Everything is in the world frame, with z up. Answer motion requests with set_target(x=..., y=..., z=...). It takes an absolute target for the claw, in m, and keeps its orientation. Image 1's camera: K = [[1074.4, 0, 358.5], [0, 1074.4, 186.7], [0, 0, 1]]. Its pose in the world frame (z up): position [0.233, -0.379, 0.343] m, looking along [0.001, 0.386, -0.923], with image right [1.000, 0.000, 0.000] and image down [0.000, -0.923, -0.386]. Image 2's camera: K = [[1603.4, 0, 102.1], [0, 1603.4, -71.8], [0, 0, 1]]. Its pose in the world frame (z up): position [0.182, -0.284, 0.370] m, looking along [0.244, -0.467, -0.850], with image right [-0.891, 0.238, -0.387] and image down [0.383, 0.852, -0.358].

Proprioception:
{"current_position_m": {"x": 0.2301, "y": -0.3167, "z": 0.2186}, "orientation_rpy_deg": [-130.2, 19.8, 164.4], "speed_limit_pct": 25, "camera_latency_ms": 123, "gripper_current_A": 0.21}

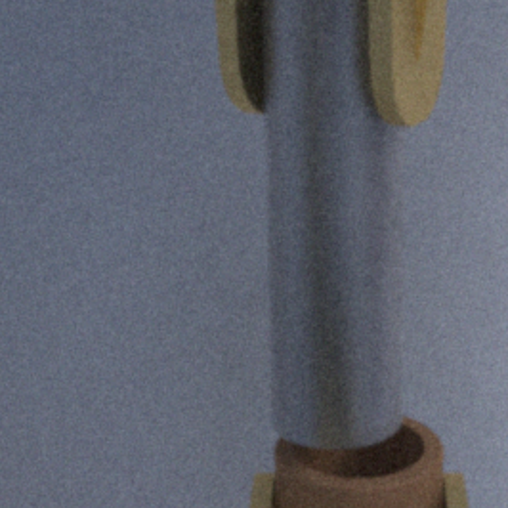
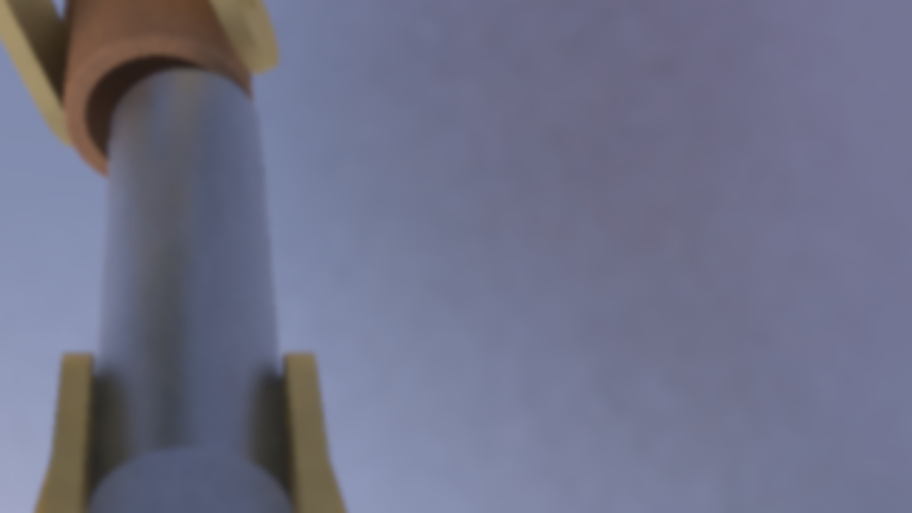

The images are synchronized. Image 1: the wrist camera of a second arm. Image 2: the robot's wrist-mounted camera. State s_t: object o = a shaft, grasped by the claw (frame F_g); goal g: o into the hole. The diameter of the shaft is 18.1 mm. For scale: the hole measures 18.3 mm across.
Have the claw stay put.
set_target(x=0.2301, y=-0.3167, z=0.2186)
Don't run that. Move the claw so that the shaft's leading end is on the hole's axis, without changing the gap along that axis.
set_target(x=0.2332, y=-0.3174, z=0.2196)
